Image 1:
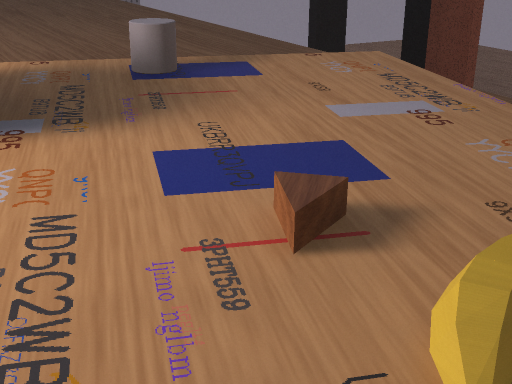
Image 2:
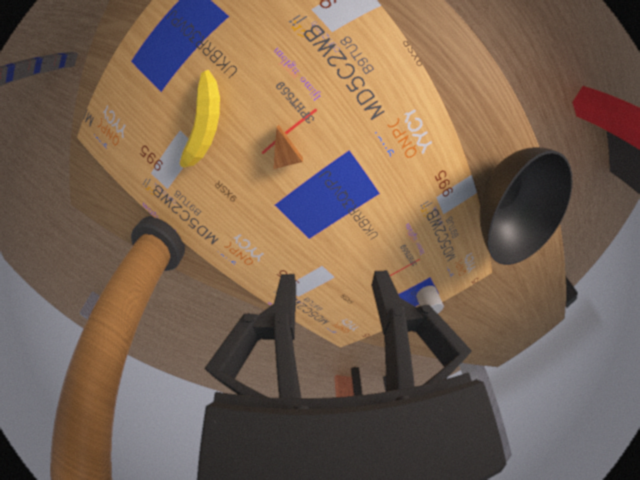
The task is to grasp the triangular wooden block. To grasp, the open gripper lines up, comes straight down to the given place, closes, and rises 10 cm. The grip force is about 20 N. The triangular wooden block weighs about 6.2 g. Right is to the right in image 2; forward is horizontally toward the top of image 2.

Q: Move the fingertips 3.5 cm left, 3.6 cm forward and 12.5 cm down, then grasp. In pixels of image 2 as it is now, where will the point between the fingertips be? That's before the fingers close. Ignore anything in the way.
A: [287, 153]

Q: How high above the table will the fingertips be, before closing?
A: 2.4 cm

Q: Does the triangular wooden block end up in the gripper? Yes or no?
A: No
